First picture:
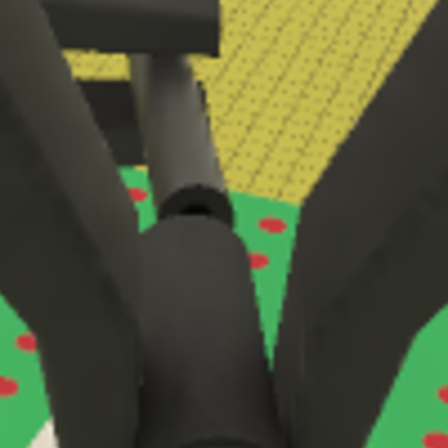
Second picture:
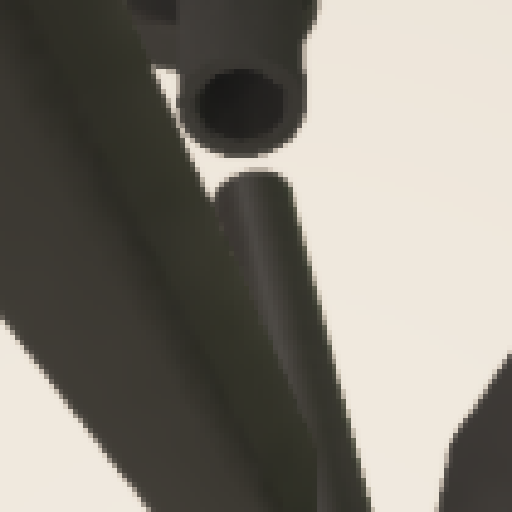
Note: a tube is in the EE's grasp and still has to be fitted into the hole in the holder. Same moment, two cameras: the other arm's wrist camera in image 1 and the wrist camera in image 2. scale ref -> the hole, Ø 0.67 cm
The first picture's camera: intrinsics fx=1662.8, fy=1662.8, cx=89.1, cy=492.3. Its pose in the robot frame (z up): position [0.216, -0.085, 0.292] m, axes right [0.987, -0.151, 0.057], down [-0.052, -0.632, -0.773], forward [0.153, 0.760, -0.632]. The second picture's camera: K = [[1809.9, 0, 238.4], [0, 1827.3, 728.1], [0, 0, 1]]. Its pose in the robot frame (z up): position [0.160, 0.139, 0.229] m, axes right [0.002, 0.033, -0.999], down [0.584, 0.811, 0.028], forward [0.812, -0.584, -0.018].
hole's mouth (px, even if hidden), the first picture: (186, 269)
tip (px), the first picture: (196, 221)
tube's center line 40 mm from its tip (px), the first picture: (160, 69)
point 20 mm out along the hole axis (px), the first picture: (169, 139)
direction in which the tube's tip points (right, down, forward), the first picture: [0.04, 0.52, -0.85]
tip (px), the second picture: (251, 202)
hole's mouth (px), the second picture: (241, 108)
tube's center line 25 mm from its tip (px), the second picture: (315, 475)
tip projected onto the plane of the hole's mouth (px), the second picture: (251, 123)
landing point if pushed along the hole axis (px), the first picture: (204, 277)
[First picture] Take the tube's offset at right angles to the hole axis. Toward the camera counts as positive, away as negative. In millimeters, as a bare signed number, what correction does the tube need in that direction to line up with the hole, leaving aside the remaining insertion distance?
1
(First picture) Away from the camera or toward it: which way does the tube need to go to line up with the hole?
toward
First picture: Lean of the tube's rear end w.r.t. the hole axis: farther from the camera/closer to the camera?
farther
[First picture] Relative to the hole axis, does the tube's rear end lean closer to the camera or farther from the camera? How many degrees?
farther, 10°
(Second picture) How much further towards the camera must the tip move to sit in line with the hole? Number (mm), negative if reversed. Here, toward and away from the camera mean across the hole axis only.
1
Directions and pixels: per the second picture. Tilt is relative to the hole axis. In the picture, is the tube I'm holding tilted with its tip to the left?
Yes
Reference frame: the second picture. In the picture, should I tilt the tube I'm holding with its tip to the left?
No
